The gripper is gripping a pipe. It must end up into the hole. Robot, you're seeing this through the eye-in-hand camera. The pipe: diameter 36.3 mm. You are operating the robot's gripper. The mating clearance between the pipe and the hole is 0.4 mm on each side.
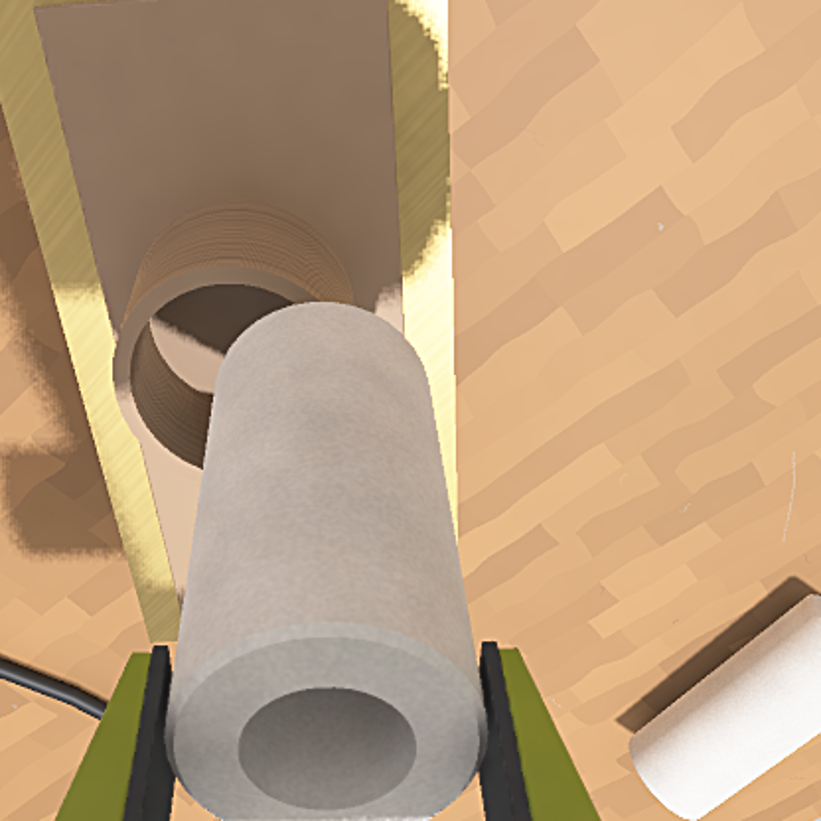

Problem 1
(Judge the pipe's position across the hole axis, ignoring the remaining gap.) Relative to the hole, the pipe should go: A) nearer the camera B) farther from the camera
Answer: B
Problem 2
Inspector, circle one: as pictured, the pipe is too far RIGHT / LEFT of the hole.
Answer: Right
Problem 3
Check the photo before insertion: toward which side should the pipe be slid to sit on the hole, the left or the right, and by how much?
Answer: The left, 14.9 mm
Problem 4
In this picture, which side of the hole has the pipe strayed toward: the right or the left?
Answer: It has strayed toward the right.
